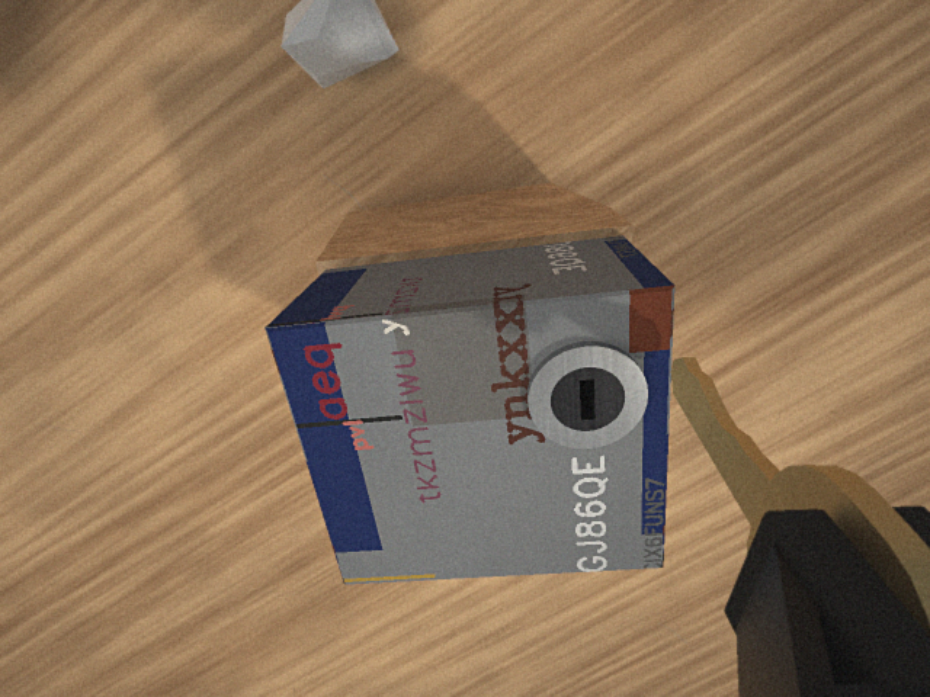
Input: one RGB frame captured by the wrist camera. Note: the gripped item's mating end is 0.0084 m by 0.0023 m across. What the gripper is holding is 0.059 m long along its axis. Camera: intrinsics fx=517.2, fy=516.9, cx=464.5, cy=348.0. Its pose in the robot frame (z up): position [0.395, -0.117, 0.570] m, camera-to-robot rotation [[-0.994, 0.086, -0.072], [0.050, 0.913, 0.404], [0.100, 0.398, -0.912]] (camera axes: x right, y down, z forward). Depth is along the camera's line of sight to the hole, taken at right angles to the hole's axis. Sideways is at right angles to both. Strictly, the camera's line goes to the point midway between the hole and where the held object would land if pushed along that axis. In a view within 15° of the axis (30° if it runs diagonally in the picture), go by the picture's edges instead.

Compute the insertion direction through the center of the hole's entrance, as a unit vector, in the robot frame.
[-0.15, -0.01, -0.99]
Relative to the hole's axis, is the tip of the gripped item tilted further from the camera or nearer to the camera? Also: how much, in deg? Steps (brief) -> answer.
Tip at (678, 365)
30 mm back along its center line: (758, 487)
If it were straight, that would be at (753, 469)
The difference has a component of 19.3 px further from the camera
At about 5.92 px/mm, that's 19.3 / 5.92 = 3.3 mm
Its back end leans asin(3.3 / 30) = 6° that way, so its tip points nearer to the camera
Answer: 6° nearer
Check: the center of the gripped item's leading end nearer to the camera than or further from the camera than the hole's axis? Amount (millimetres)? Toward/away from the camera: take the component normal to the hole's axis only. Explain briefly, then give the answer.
Tip at (678, 365), hole at (587, 400)
Gap along the axis ≈ 2.5 mm
Pushed straight in, it lands at (674, 359)
Its miss has a component of 1.4 px nearer to the camera
Scale that way ≈ 4.55 px/mm
Offset = 1.4 / 4.55 = 0.3 mm
Answer: 0.3 mm nearer
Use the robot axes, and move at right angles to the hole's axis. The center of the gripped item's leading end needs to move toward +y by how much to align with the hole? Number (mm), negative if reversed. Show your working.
Move to the right ≈ -17.7 mm, along [-0.88, -0.46, 0.14]
Move further from the camera ≈ 0.3 mm, along [-0.45, 0.89, 0.06]
y: -17.7 × -0.46 + 0.3 × 0.89 = 8.4 mm
Answer: 8.4
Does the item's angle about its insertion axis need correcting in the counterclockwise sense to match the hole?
Yes.
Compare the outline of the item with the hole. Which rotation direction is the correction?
Counterclockwise
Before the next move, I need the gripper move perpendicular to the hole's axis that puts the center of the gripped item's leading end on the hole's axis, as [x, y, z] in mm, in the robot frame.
[15.4, 8.4, -2.4]
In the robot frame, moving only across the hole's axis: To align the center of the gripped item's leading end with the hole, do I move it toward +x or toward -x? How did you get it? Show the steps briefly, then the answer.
Move to the right ≈ -17.7 mm, along [-0.88, -0.46, 0.14]
Move further from the camera ≈ 0.3 mm, along [-0.45, 0.89, 0.06]
x: -17.7 × -0.88 + 0.3 × -0.45 = 15.4 mm
Answer: +x
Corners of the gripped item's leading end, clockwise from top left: (673, 359), (686, 359), (683, 371), (670, 371)
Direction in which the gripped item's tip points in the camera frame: [0.00, -0.51, 0.86]
